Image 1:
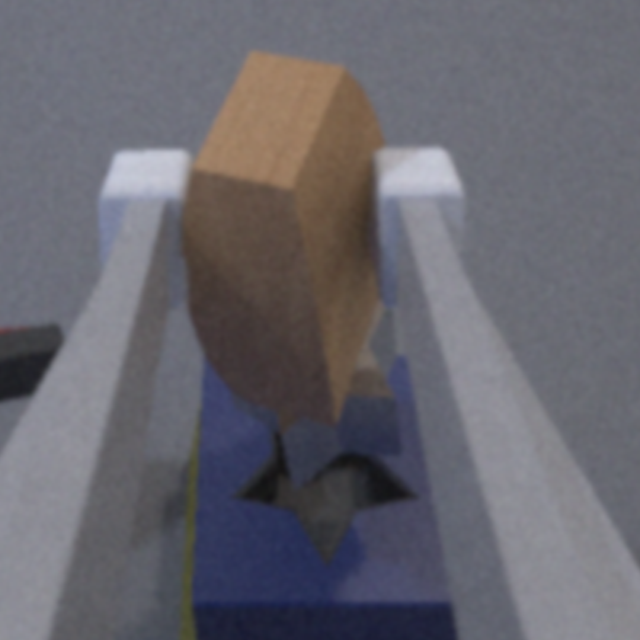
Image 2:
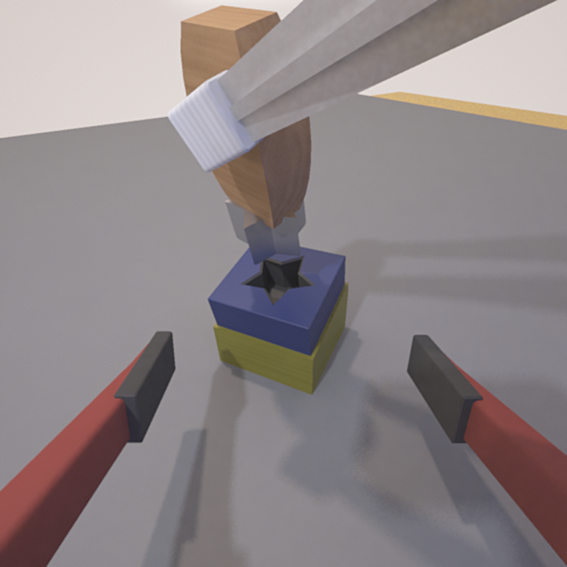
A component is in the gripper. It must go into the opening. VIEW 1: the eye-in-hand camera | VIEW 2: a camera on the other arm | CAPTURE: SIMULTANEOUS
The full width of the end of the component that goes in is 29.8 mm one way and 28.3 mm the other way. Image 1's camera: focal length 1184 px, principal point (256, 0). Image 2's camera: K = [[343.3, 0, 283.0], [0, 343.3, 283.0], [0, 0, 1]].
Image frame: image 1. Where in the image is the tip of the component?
(325, 409)

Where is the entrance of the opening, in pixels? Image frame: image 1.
(323, 468)

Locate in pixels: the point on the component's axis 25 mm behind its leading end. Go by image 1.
(310, 328)

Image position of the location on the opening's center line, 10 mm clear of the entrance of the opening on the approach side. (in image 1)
(324, 440)

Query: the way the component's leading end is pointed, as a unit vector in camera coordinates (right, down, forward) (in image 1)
[0.13, 0.74, 0.66]

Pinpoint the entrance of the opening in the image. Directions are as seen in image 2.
(278, 276)

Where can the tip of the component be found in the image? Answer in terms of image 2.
(273, 239)

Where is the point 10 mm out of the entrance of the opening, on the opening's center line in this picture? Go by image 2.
(276, 259)

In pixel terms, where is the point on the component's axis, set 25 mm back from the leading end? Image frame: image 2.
(262, 188)

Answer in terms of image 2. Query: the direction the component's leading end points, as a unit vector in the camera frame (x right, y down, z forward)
[0.13, 0.62, 0.77]

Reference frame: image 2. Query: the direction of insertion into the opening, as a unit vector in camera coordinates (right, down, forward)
[0.10, 0.71, 0.70]

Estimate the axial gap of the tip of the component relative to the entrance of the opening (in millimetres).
21 mm

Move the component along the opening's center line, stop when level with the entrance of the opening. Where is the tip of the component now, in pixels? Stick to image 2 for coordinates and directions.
(279, 276)

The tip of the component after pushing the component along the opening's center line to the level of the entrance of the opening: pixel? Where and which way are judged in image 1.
(323, 469)

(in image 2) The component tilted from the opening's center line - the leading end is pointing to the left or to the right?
Right

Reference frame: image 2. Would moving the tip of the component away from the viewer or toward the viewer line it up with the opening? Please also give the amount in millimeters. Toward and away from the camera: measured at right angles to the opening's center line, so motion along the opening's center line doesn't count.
0 mm

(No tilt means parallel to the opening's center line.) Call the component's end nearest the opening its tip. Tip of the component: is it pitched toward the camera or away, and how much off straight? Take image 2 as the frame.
Away, 6°

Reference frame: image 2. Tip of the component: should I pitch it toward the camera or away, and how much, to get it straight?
Toward, 6°

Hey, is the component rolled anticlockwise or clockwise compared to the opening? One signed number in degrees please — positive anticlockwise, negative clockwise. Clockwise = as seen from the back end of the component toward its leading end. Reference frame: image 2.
-20

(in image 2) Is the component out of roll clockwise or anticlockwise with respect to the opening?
Clockwise
